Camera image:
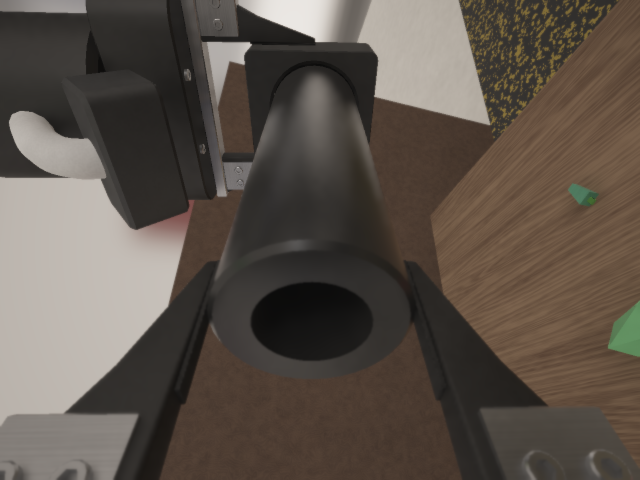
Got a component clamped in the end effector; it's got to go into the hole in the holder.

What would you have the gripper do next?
It's lined up and straight, so slide it straight in.
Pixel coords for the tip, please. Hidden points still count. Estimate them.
[314, 111]
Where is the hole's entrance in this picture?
[314, 110]
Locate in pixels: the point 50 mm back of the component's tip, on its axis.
[314, 155]
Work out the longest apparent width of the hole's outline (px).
86 px
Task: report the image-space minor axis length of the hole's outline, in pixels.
83 px
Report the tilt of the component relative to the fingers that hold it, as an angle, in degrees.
0°
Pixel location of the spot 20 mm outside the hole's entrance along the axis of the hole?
[314, 124]
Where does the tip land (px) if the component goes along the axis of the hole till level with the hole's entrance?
[314, 110]
